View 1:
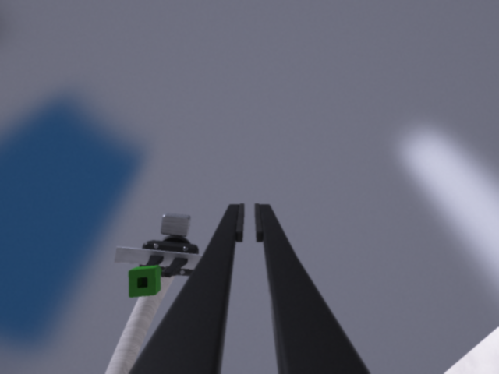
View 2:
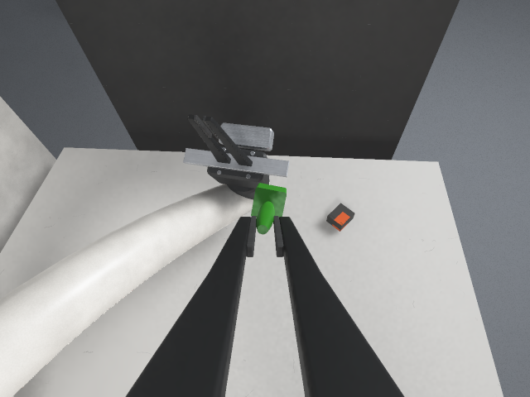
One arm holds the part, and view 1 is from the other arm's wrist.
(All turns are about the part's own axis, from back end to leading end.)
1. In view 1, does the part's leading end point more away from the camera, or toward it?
Toward
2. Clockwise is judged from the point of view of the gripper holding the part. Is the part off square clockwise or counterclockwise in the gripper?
Clockwise
